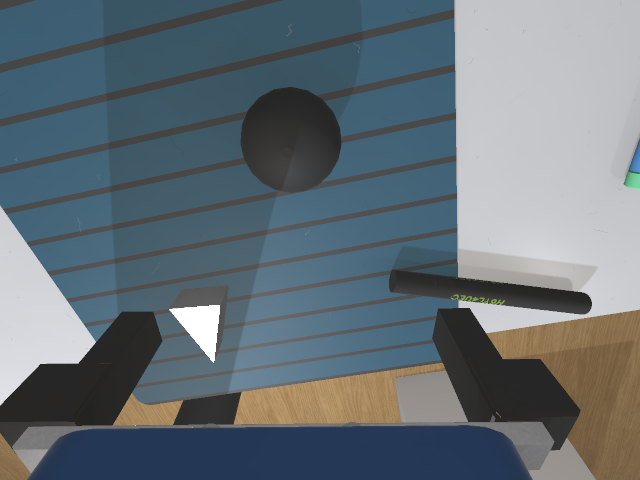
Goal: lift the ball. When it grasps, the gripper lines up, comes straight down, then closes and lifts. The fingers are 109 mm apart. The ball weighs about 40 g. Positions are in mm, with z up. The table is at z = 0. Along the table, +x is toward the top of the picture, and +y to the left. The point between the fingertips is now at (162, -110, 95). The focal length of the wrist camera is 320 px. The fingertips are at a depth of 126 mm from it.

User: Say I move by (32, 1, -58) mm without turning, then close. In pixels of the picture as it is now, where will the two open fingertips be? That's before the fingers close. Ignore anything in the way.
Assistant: (193, 199) and (405, 197)

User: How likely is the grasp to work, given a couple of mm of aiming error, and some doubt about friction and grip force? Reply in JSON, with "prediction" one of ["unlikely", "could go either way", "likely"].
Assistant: {"prediction": "unlikely"}
